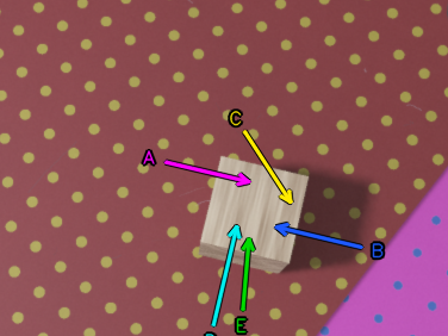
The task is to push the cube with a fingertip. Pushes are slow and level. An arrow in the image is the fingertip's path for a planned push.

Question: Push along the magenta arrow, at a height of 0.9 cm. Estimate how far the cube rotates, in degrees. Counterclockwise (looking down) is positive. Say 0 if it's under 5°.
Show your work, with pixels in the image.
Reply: The push goes from (166, 162) to (248, 181).
In the image, it goes mostly right.
The center of mass is at (250, 217). Projected to the push's height, it's at (248, 221).
The push's line passes above the center of mass.
Pushing right, above the center of mass, turns it clockwise.
Answer: -37
